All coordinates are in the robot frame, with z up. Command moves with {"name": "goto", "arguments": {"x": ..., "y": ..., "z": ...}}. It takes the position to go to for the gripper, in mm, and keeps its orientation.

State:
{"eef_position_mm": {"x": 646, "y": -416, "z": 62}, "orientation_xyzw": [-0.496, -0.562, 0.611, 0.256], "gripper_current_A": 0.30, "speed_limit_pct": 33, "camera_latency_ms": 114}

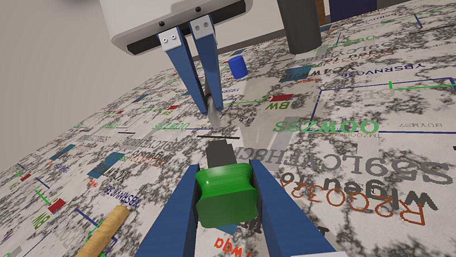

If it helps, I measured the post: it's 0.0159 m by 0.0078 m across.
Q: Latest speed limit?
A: 33%

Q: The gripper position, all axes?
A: {"x": 646, "y": -416, "z": 62}
